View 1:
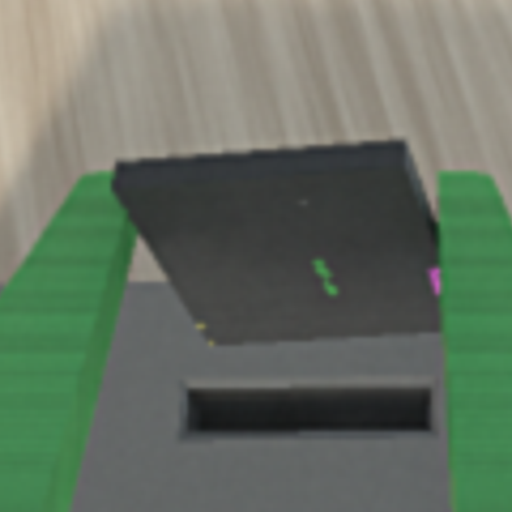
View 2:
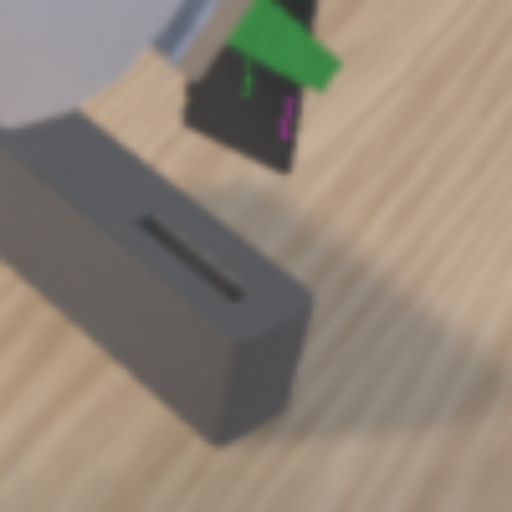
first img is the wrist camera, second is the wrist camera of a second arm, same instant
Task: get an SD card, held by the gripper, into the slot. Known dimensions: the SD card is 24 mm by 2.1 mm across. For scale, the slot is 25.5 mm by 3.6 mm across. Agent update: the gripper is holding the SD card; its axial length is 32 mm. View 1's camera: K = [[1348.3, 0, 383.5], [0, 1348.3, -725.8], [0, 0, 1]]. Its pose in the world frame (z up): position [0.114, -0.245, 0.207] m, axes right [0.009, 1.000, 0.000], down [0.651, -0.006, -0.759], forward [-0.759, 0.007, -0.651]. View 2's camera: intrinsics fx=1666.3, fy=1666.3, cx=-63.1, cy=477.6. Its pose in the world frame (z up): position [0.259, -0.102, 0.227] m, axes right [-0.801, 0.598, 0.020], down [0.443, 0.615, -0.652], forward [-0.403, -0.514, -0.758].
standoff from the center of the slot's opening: 25.5 mm
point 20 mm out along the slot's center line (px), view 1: (302, 362)
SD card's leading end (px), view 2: (235, 148)
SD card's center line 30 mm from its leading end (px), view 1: (262, 174)
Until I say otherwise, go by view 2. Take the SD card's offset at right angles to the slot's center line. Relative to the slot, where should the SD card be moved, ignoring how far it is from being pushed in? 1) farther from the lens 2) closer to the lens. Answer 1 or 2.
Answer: 1
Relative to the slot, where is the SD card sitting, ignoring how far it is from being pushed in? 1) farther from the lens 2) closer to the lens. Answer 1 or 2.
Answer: 2
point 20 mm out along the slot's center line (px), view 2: (209, 167)
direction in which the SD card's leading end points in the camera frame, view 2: [-0.02, 0.80, 0.59]
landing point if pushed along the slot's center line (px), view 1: (343, 387)
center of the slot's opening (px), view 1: (309, 407)
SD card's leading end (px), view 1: (337, 325)
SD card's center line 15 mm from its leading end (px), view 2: (246, 63)
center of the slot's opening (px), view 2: (193, 256)
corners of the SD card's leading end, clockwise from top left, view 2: (181, 125), (190, 122), (292, 173), (282, 176)
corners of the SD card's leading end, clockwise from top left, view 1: (213, 320), (466, 304), (467, 331), (210, 347)
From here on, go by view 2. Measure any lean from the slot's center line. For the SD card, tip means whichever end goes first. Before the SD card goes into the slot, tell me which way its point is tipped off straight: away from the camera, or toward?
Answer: Toward
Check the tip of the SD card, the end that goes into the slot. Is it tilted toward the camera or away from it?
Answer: Toward the camera
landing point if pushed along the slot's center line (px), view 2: (212, 263)
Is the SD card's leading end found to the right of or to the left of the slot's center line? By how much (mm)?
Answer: right, 3.7 mm
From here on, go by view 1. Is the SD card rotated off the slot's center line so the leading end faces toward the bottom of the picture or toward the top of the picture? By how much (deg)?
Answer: down, 7°
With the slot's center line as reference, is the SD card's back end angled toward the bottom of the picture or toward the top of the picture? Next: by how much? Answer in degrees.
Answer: up, 7°
